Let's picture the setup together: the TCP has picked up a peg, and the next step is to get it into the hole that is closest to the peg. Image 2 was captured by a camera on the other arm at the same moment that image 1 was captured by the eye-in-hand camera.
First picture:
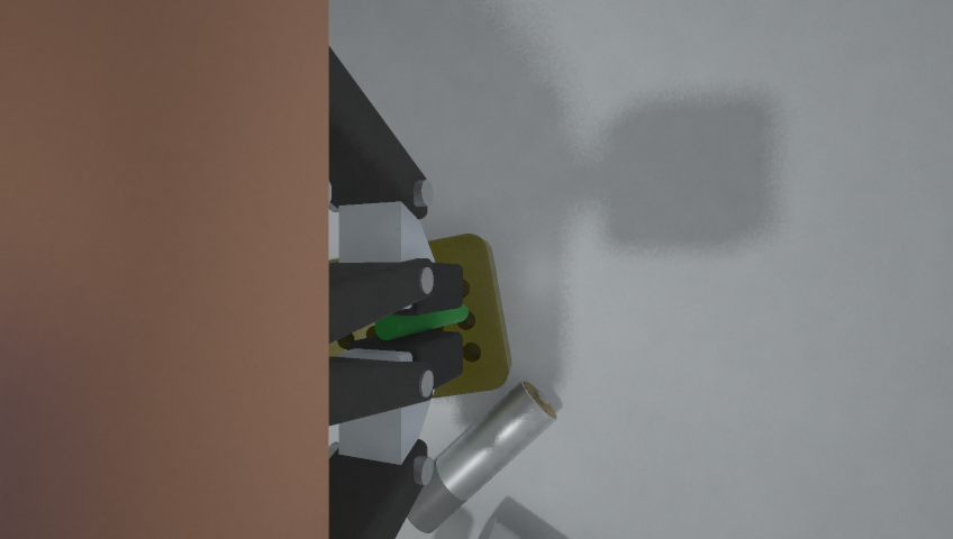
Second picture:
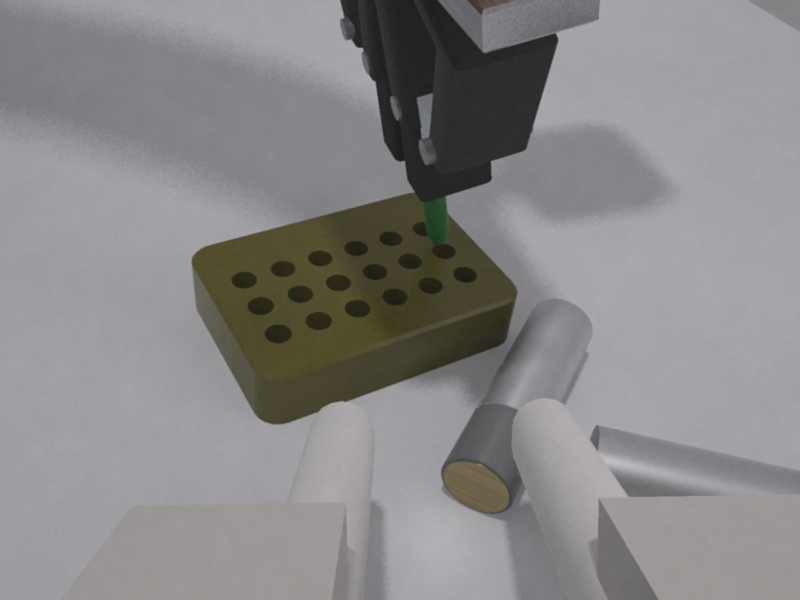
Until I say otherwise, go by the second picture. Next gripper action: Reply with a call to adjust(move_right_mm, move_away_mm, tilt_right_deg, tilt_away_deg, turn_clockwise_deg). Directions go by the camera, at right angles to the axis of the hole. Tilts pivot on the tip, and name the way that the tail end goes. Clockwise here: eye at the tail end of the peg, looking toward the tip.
adjust(1.6, -2.0, 10, 5, 0)
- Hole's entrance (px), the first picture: (465, 320)
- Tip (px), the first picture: (463, 311)
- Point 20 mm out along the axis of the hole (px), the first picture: (450, 328)
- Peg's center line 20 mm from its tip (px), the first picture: (430, 317)
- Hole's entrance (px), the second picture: (443, 251)
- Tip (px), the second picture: (438, 240)
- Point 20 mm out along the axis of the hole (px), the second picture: (455, 178)
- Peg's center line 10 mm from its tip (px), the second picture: (435, 206)
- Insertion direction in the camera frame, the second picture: [-0.09, 0.74, 0.67]
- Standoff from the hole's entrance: 1 mm
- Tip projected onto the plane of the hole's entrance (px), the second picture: (437, 244)
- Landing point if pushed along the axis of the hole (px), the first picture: (464, 311)
